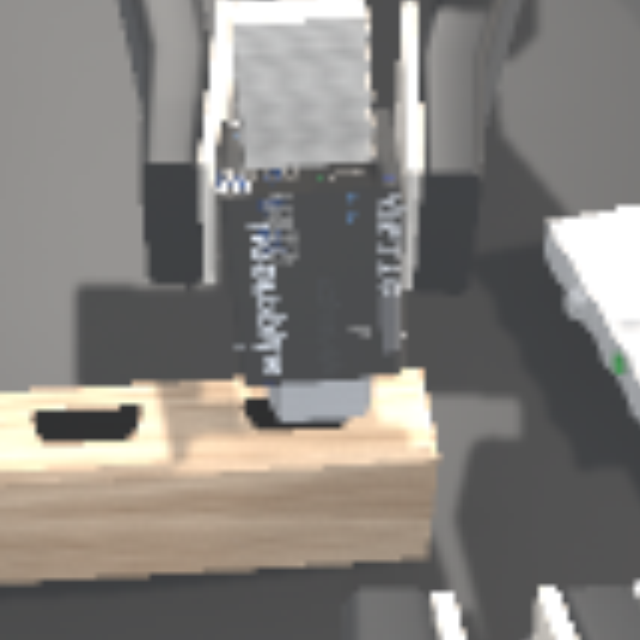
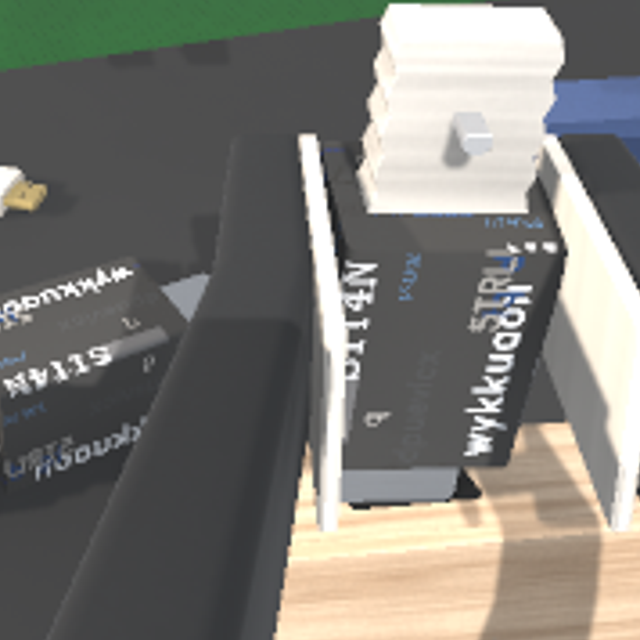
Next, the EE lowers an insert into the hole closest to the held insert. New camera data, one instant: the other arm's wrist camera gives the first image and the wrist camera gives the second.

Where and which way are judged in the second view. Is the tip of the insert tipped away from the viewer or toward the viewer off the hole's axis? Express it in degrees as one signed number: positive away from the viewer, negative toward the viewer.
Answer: 3.9
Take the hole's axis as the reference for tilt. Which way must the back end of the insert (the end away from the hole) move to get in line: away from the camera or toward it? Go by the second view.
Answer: Away from the camera
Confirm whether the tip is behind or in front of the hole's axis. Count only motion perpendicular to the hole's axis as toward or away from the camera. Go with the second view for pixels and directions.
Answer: In front
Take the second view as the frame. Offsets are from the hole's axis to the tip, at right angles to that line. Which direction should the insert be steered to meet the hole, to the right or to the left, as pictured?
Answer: It should be steered to the right.
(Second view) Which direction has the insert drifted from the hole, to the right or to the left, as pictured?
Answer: It has drifted to the left.
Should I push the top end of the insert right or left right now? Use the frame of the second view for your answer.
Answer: Left
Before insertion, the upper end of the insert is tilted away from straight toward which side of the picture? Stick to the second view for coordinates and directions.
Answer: Right
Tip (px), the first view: [322, 406]
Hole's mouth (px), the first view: [299, 412]
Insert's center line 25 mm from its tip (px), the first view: [315, 281]
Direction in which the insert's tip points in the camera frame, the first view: [0.08, 0.73, 0.68]
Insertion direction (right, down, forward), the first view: [0.02, 0.67, 0.75]
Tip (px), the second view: [384, 481]
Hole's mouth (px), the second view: [410, 483]
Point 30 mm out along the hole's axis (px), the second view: [427, 301]
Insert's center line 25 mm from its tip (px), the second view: [411, 342]
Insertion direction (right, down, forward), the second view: [-0.01, 0.91, 0.42]
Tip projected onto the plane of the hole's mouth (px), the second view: [383, 486]
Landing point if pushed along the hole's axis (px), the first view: [322, 410]
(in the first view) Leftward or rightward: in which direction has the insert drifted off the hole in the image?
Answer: Rightward
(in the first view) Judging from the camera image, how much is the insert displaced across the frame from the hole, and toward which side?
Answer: 3.7 mm toward the right
